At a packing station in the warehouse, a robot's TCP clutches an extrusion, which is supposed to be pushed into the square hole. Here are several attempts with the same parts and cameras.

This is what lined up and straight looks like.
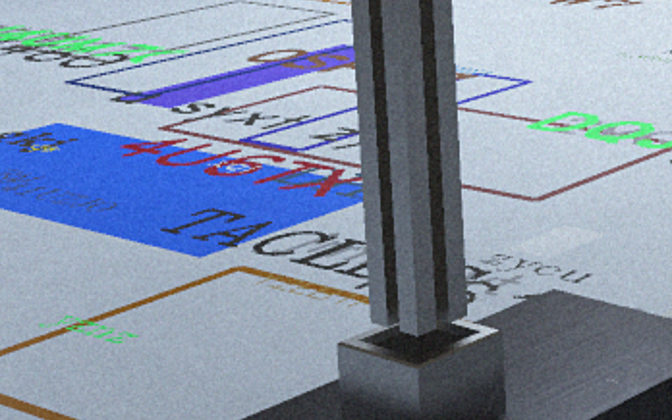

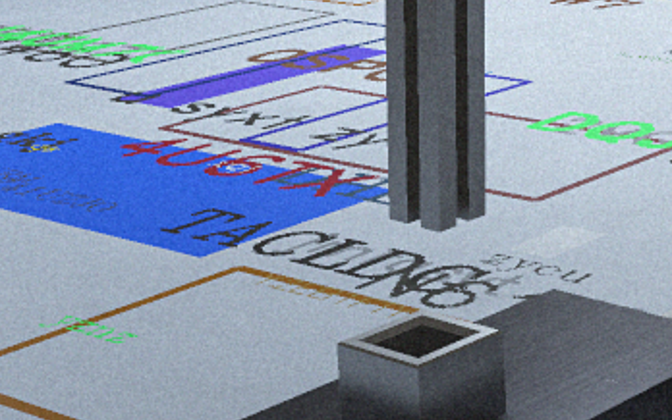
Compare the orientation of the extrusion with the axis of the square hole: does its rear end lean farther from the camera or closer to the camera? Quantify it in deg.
closer, 2.1°

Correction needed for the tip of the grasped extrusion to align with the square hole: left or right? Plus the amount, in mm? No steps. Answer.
left, 3.5 mm

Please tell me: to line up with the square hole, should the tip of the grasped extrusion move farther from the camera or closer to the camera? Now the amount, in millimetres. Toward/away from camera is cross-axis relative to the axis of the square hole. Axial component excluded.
closer, 3.1 mm

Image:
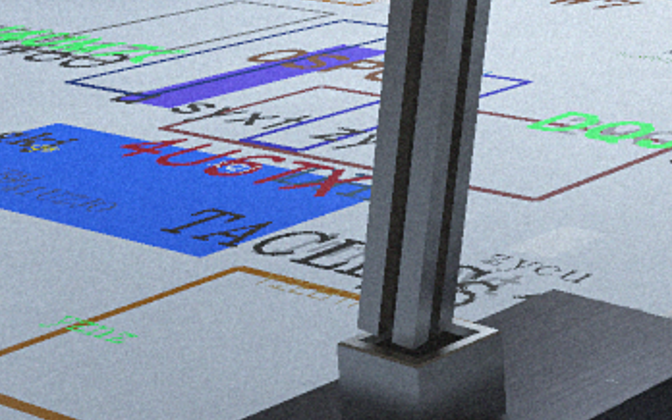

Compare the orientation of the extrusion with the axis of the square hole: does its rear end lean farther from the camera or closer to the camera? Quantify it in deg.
closer, 8.1°

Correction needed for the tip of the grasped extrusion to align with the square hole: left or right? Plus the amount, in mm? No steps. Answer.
right, 2.1 mm

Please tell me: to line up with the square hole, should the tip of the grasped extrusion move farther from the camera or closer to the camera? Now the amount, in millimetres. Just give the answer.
closer, 1.0 mm
